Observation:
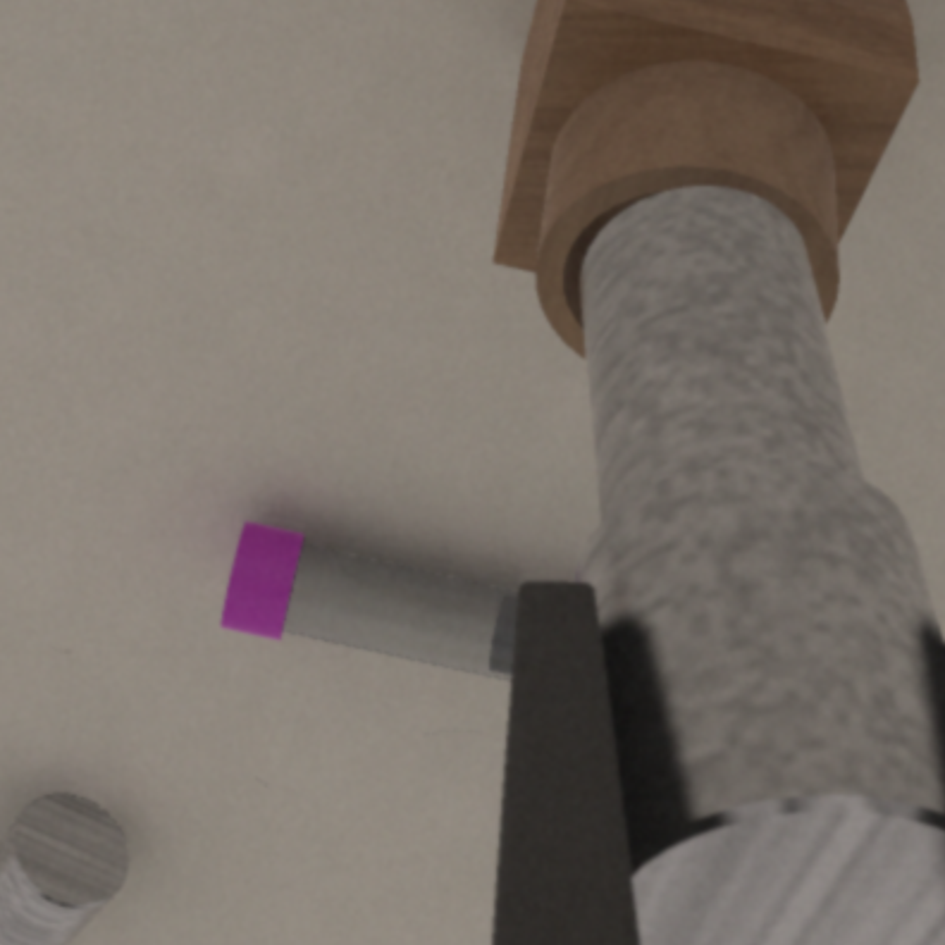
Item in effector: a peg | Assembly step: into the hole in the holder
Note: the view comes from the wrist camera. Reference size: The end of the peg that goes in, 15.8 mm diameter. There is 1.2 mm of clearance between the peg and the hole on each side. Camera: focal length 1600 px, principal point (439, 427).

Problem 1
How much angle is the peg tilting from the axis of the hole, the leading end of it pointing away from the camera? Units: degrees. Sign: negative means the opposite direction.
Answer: 4

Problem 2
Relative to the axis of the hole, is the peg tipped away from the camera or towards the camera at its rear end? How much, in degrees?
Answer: Towards, 4°

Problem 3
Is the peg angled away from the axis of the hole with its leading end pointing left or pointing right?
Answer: Left

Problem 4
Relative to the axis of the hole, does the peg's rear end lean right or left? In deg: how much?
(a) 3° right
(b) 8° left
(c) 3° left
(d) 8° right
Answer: d

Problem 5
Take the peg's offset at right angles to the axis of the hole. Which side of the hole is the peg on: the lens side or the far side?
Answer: the lens side

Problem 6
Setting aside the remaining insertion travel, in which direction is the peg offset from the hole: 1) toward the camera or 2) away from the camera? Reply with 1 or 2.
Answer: 1
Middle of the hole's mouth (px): (685, 285)
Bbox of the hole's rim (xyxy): [563, 190, 810, 371]
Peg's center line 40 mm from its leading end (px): (776, 762)
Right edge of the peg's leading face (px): (807, 273)
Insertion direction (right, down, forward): [0.13, -0.74, 0.66]
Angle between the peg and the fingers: 7°

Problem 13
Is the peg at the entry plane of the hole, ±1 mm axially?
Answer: No
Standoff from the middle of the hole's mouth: 6 mm
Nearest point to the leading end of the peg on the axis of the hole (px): (682, 337)
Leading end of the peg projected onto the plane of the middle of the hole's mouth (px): (695, 227)
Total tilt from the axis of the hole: 8°
